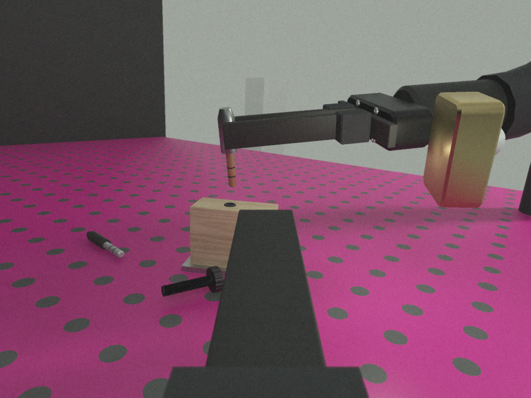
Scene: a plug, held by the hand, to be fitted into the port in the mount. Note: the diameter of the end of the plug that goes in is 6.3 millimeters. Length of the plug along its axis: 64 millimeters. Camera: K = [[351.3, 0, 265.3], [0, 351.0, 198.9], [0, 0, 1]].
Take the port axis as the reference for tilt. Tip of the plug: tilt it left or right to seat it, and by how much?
Left by 6°
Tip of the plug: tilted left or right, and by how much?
Right by 6°
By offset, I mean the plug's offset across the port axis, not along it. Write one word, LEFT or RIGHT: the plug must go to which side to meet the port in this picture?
LEFT
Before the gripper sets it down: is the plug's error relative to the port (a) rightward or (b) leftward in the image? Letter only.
a
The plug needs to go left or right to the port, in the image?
Left
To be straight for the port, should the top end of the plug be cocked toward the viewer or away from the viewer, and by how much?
Away from the viewer, 10°
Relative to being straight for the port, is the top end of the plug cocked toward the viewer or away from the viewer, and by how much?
Toward the viewer, 10°
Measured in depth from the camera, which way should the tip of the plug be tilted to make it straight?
Toward the camera
